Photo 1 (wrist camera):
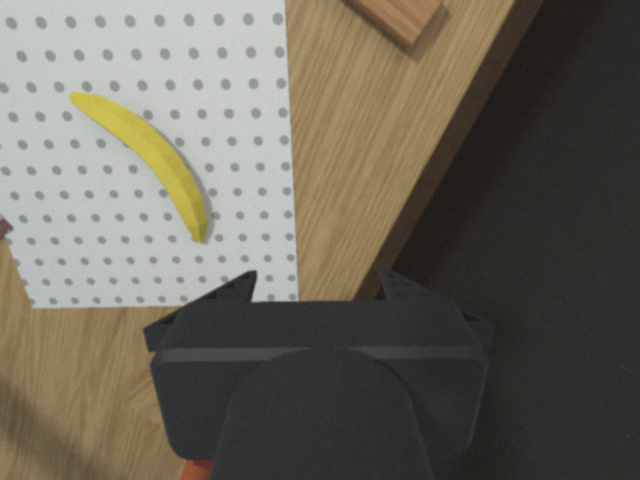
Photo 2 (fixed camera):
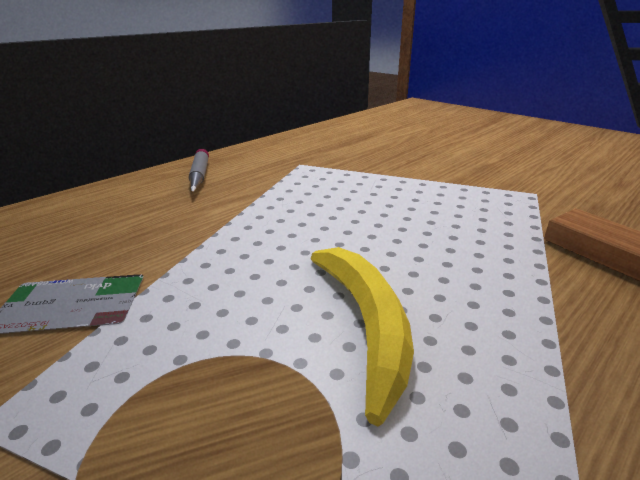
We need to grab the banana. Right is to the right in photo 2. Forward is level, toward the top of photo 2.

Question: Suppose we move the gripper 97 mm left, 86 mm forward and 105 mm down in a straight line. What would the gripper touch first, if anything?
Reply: Nothing
